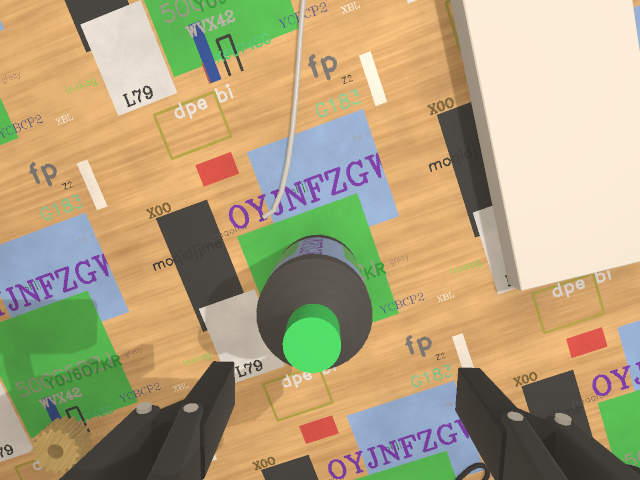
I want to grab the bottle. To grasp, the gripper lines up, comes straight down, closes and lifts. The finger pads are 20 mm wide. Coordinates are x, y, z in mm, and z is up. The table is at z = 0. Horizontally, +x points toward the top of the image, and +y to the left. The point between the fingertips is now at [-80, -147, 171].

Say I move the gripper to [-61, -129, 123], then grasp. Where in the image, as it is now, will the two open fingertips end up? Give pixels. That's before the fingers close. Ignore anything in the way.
[220, 305] and [397, 310]

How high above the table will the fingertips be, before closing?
123 mm

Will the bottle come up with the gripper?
Yes.

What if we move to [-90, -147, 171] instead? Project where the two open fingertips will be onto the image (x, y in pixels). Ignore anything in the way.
[235, 405] and [455, 411]

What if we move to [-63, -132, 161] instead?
[205, 335] and [419, 341]
